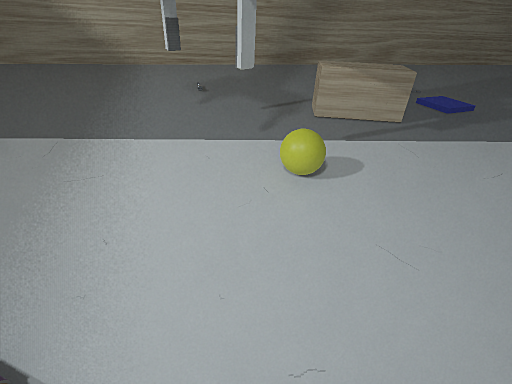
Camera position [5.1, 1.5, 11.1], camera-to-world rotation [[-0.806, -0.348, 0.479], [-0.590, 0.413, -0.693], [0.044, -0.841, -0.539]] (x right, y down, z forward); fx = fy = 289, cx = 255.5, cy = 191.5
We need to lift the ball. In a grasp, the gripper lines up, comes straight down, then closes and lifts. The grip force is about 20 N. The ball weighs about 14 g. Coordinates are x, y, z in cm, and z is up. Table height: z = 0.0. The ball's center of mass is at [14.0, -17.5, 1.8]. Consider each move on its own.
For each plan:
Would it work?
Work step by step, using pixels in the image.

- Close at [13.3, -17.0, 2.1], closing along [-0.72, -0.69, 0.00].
Open fingertips: [239, 154] and [372, 152]
Their height above the table: 2.1 cm
Way in: clear.
The fingers overlap it by 1.4 cm from their tips.
Width at the pads: 3.3 cm
Once gripped, the pads press on it about 15° from head-on.
Weight: about 14 g
Center of mass: [302, 152], 0.9 cm horizontally from the middle of where it's gripped
The pads can hold that.
Answer: Yes

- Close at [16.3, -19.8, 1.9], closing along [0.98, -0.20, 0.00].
Open fingertips: [253, 118] and [342, 155]
Their height above the table: 1.9 cm
Way in: clear.
The fingers overlap it by 1.2 cm from their tips.
They only catch its edge, so the first finger pushes it aside.
Answer: No

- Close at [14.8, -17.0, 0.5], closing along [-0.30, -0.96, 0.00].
Open fingertips: [234, 184] and [331, 152]
Their height above the table: 0.5 cm
Way in: clear.
The fingers overlap it by 3.1 cm from their tips.
Width at the pads: 3.5 cm
Once gripped, the pads press on it head-on.
Weight: about 14 g
Center of mass: [302, 152], 0.6 cm horizontally from the middle of where it's gripped
The pads can hold that.
Answer: Yes
